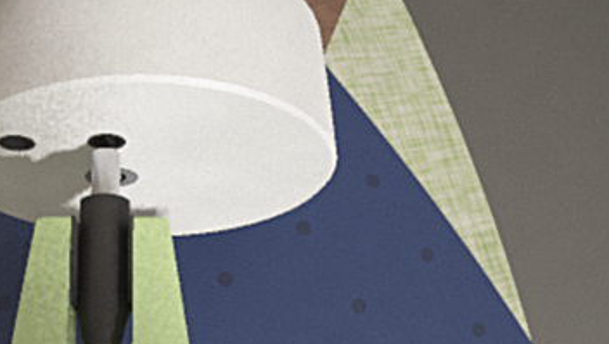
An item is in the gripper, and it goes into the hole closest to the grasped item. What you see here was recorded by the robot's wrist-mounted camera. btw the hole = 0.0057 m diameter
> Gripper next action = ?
It's lined up and straight, so guide it straight in.
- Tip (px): (106, 150)
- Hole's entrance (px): (106, 141)
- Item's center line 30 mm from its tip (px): (103, 299)
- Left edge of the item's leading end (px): (96, 150)
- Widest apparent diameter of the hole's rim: 28 px
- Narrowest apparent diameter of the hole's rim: 12 px
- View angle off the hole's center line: 64 degrees
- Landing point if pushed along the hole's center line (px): (106, 141)
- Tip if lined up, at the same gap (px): (106, 150)
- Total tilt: 0 degrees
